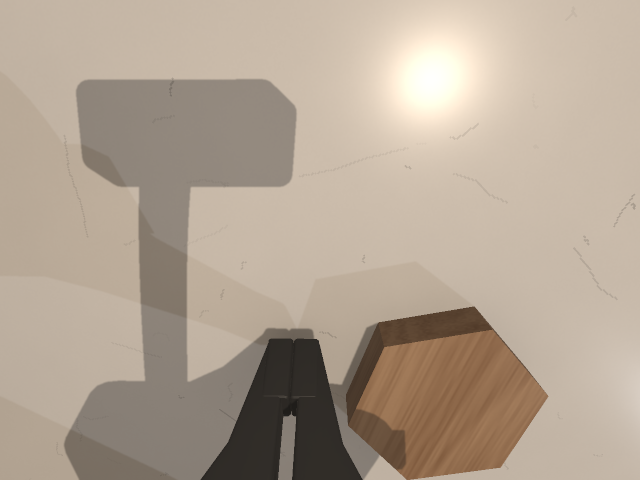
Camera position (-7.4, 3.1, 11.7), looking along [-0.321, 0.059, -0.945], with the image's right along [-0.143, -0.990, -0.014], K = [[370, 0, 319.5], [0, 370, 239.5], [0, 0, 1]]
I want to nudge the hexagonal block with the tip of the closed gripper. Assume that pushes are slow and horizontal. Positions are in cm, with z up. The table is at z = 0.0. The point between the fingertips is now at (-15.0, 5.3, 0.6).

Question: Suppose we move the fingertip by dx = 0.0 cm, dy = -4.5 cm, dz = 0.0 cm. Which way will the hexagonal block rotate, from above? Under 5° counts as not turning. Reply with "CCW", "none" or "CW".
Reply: CW
